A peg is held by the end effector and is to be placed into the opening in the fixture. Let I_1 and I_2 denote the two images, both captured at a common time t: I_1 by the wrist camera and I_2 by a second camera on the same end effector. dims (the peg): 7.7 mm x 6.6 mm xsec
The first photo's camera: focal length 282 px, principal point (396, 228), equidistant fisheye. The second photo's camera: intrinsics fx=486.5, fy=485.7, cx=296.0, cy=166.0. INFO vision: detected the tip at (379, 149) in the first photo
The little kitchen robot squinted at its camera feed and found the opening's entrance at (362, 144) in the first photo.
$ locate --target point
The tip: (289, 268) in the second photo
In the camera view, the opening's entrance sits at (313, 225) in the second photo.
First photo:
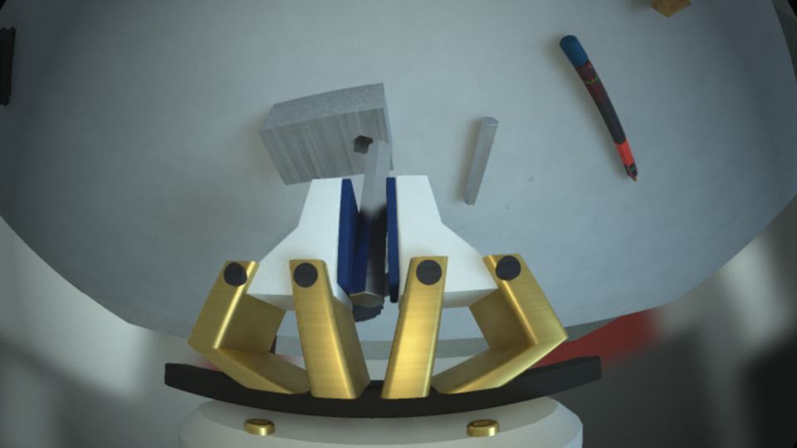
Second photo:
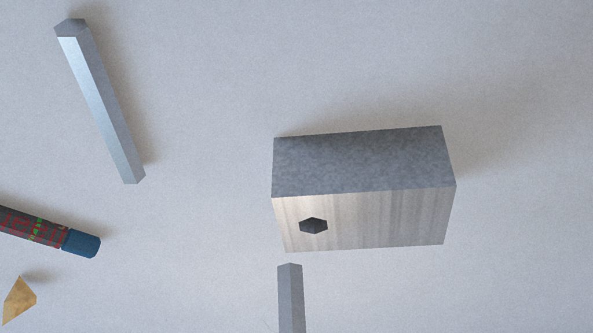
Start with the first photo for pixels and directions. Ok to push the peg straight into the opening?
No. Swing the peg's rear end 3° right and 3° farther from the camera, pivoting on its tip. Turn it 6° counterclockwise, as seen from its rear end. Shift the peg 5.8 mm left and 5.9 mm farther from the camera. Then slide it straight in.
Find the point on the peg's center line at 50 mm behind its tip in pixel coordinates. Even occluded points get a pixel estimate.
(367, 295)
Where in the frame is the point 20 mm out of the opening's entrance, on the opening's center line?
(359, 183)
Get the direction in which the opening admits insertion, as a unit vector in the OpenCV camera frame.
[-0.04, -0.81, 0.59]
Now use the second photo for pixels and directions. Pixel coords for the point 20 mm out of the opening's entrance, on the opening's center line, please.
(314, 295)
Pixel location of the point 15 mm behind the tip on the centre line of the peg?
(292, 324)
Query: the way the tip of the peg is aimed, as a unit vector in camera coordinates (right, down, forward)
[-0.05, -0.81, 0.59]
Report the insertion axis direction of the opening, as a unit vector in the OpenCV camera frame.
[0.00, -0.77, 0.63]
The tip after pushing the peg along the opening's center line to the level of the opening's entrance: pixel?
(290, 236)
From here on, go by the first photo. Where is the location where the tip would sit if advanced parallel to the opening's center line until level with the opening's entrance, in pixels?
(379, 132)
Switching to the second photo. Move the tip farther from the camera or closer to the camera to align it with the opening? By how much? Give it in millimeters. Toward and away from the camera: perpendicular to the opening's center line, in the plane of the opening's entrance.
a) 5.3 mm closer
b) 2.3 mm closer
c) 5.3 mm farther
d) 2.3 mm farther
a
